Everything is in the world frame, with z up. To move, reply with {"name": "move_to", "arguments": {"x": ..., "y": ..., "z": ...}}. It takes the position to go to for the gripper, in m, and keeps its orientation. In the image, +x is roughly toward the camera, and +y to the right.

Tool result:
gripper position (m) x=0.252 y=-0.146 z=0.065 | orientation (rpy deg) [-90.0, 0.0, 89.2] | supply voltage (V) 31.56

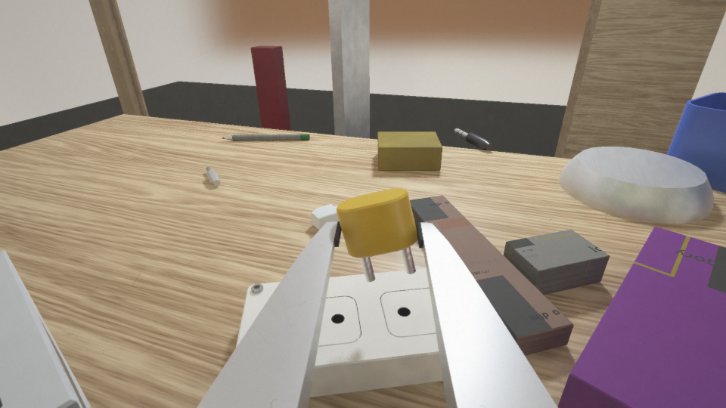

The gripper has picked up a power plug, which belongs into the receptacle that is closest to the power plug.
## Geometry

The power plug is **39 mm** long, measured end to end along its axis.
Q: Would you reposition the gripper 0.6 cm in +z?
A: {"name": "move_to", "arguments": {"x": 0.252, "y": -0.146, "z": 0.071}}
